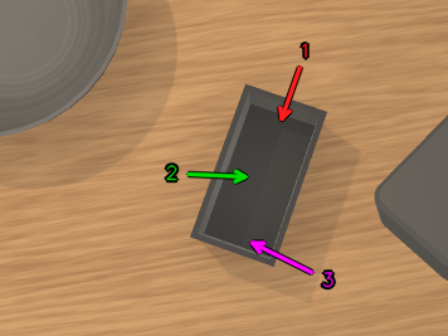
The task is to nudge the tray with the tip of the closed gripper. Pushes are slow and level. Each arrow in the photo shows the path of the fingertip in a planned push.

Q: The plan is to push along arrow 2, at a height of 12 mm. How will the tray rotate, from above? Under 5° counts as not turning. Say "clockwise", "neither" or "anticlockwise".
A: neither
